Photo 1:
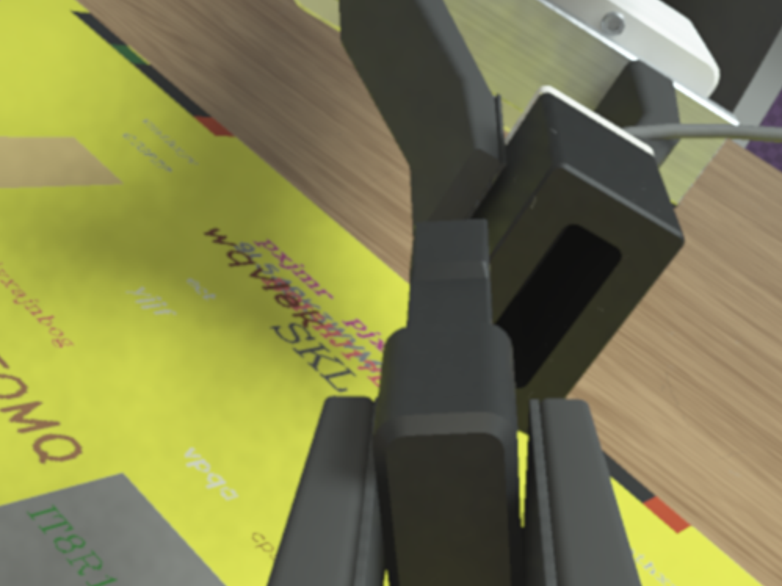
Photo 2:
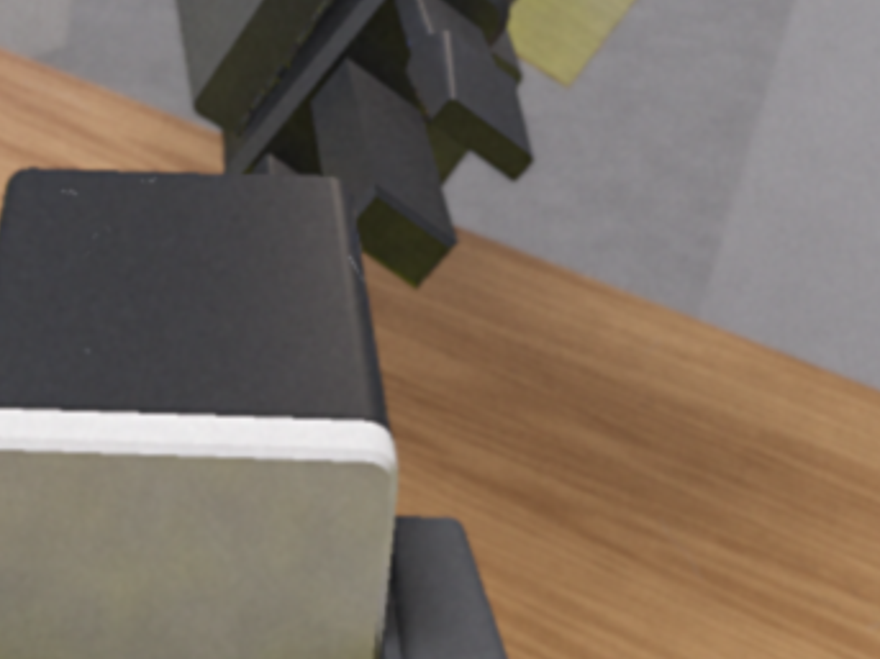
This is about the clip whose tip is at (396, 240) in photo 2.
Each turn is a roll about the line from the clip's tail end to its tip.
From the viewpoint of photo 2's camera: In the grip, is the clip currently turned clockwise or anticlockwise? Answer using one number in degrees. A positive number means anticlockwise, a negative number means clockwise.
-4.2
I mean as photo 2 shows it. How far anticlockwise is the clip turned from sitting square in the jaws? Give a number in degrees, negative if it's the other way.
-4.2
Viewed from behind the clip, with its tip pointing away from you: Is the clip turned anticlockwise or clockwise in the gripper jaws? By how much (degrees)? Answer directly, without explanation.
4.2° anticlockwise
